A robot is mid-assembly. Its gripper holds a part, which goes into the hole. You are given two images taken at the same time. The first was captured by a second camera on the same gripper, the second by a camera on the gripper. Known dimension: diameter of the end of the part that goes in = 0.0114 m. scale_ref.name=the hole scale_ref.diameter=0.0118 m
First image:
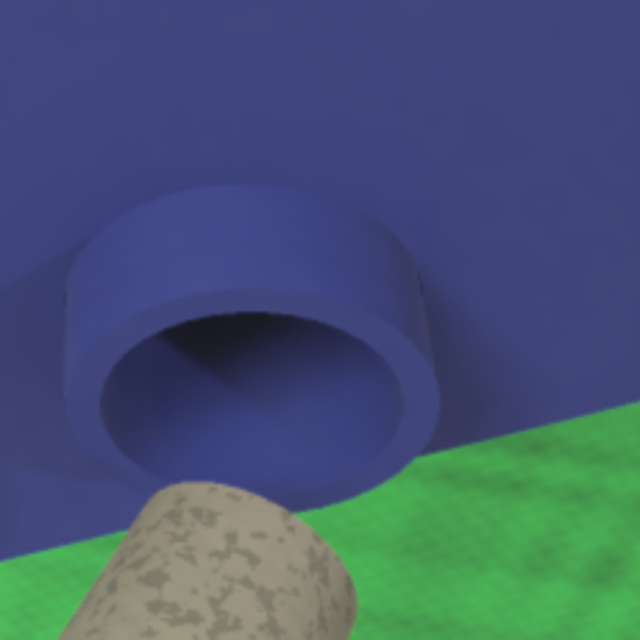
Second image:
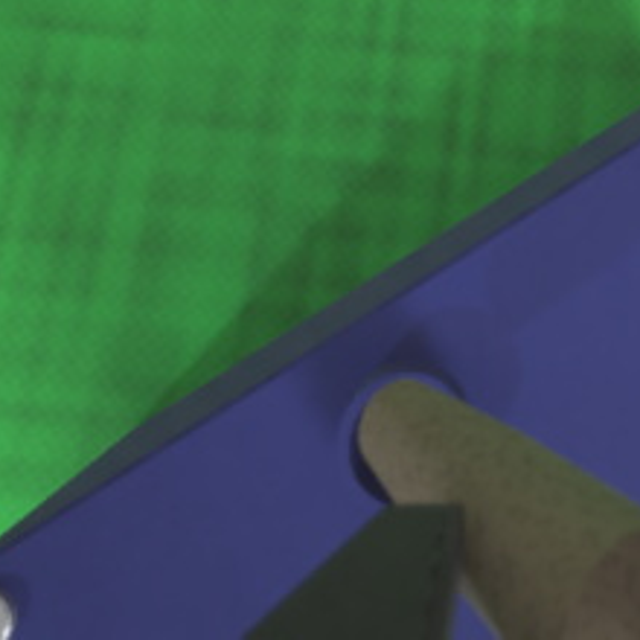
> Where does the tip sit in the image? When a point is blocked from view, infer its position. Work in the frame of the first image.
(246, 566)

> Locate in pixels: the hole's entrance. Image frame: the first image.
(249, 408)

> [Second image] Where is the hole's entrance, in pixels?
(404, 445)

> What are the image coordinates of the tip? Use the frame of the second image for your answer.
(401, 425)

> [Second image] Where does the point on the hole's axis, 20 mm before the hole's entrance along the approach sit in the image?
(382, 523)

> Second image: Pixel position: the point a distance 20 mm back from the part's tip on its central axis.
(482, 496)

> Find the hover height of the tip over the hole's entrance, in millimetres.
5.1

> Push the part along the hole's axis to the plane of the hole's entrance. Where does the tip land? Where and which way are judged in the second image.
(405, 411)

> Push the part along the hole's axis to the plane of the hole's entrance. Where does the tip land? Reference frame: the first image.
(237, 459)

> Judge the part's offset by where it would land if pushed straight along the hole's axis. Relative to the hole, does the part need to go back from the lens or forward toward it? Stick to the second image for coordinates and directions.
Back from the lens, 3.3 mm.

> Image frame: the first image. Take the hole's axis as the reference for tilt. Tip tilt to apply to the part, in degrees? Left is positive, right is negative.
+24°
